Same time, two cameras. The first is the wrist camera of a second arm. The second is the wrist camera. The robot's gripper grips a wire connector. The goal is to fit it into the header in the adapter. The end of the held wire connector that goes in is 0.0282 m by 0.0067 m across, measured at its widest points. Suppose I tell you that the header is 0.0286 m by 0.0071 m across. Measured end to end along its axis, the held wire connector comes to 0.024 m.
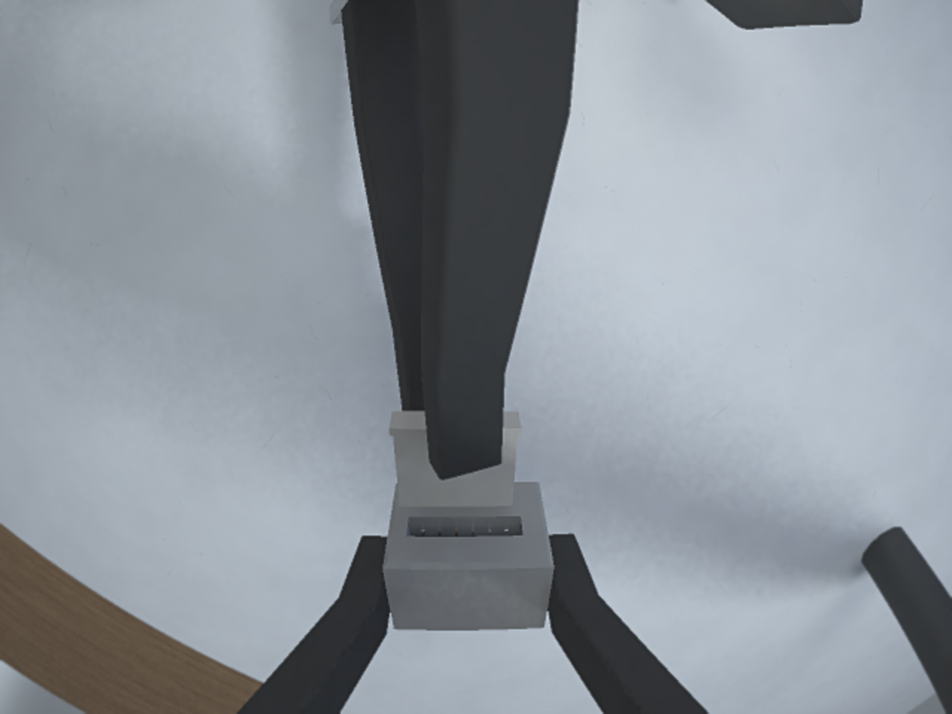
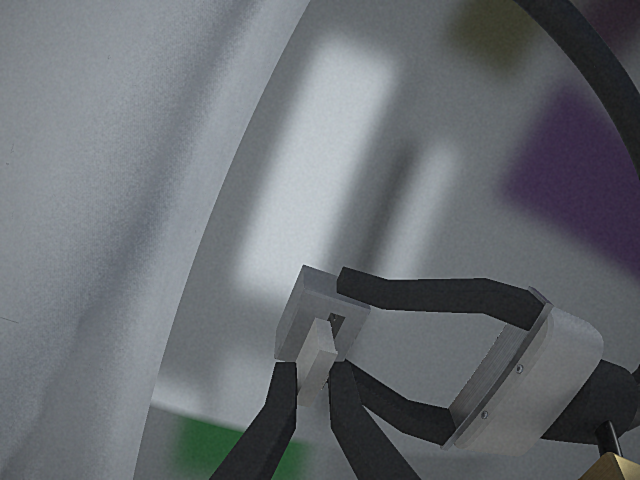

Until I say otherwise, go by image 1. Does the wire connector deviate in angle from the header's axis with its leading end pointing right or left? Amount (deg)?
Left, 1°
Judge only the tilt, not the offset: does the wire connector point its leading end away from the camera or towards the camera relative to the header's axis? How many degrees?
Away, 1°
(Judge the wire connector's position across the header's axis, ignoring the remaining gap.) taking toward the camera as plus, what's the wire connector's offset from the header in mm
-6.5 mm
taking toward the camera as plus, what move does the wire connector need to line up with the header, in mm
+6.5 mm
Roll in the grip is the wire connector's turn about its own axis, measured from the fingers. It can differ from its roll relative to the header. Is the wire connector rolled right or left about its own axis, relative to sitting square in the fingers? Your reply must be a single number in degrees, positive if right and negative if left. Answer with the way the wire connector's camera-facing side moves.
-21
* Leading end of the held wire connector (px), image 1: [455, 498]
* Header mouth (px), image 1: [464, 526]
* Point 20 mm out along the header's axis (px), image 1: [463, 464]
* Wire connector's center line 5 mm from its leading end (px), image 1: [455, 483]
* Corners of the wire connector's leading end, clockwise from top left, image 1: [401, 489], [510, 489], [512, 506], [399, 506]
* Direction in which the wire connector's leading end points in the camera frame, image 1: [-0.01, 0.89, 0.46]
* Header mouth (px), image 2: [325, 340]
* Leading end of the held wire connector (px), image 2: [311, 344]
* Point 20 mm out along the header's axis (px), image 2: [329, 368]
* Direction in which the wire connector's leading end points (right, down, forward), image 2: [-0.08, -0.33, 0.94]
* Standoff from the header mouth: 3.8 mm
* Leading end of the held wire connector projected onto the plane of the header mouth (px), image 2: [310, 339]
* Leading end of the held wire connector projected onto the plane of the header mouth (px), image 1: [456, 509]
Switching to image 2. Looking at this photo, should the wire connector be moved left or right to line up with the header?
It should be moved right.
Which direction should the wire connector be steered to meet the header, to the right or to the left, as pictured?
It should be steered to the right.
